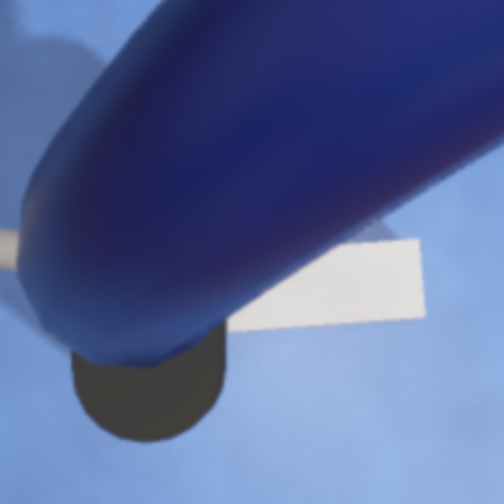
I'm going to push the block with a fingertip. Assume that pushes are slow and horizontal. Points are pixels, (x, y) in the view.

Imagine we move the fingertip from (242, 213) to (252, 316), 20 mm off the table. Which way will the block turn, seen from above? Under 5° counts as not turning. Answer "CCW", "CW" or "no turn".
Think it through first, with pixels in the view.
In the view, it goes mostly down.
The center of mass is at (318, 288).
The push's line passes left of the center of mass.
Pushing down, left of the center of mass, turns it counterclockwise.
Answer: CCW
